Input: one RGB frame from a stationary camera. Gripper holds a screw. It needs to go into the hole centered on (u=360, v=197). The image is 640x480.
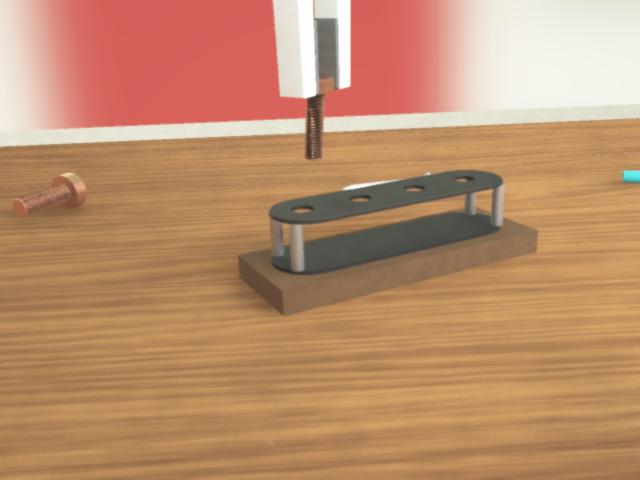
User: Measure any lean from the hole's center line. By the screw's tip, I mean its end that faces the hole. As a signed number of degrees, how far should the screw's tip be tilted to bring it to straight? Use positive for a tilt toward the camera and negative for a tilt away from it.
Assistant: +6°
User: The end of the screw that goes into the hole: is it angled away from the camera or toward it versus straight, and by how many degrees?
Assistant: Away from the camera, 6°
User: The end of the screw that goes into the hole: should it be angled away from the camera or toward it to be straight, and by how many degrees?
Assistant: Toward the camera, 6°
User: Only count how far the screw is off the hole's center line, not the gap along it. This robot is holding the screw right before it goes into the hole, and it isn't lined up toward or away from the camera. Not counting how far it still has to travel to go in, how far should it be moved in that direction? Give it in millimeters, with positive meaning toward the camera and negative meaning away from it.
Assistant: +19.5 mm
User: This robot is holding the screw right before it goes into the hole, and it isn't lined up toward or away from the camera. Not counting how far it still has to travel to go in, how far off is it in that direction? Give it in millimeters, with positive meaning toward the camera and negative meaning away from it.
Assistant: -19.5 mm
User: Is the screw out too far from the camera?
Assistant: Yes
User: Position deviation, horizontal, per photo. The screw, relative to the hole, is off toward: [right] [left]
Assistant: Left
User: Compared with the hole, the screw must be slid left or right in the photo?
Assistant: Right
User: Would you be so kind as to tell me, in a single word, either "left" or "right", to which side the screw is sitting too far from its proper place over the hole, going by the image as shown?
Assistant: left
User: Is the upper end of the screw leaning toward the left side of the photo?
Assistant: No
